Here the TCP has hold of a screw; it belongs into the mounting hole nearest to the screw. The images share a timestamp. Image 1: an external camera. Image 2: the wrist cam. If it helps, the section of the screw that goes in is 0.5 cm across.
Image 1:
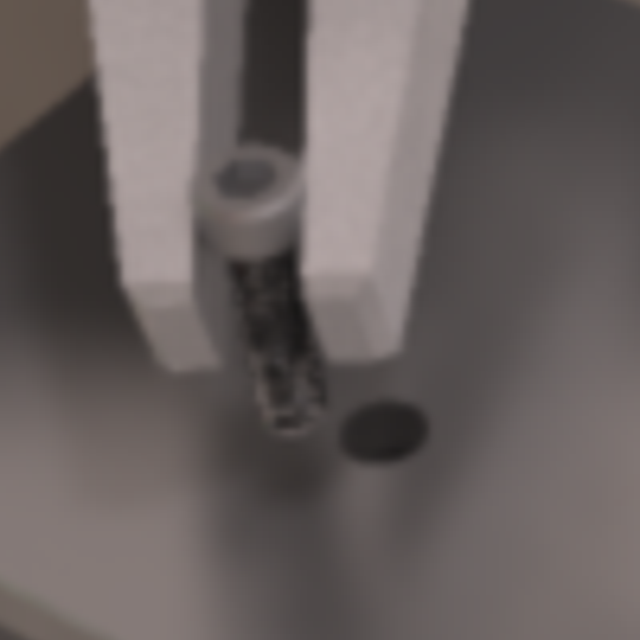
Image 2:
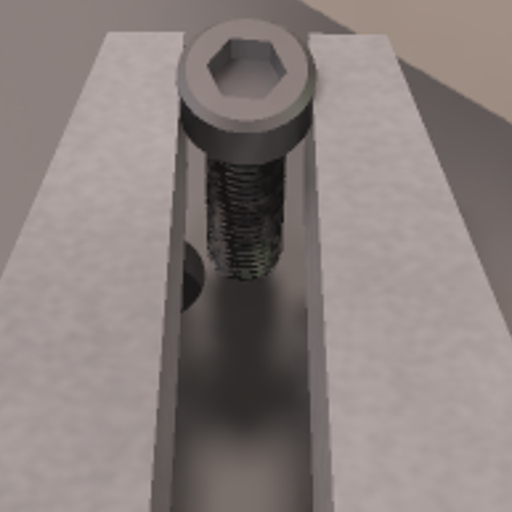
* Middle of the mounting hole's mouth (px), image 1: [383, 432]
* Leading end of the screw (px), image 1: [293, 411]
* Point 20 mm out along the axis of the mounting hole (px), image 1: [343, 219]
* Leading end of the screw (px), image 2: [244, 250]
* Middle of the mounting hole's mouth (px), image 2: [157, 275]
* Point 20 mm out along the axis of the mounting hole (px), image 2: [143, 118]
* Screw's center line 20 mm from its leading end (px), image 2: [246, 84]
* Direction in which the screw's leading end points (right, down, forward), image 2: [0.01, 0.55, 0.83]
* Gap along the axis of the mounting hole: 3.0 mm
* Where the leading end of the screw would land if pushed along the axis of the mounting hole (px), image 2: [244, 270]
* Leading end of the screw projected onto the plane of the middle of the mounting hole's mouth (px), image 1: [299, 441]
